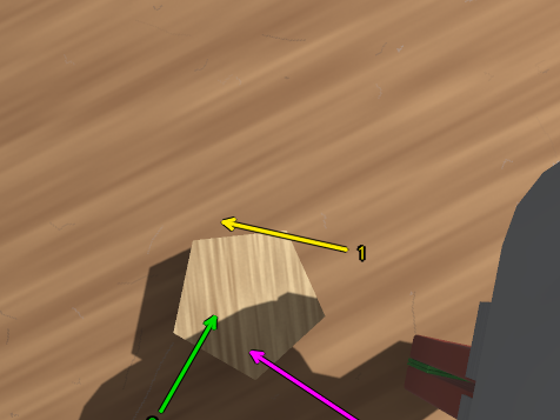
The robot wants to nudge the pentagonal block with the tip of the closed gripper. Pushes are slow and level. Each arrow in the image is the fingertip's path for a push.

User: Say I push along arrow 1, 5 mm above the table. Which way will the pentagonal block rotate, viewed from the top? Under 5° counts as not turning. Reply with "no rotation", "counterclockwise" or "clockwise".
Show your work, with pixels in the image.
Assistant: The push goes from (346, 249) to (223, 222).
In the image, it goes mostly left.
The center of mass is at (245, 299).
The push's line passes above the center of mass.
Pushing left, above the center of mass, turns it counterclockwise.
Answer: counterclockwise
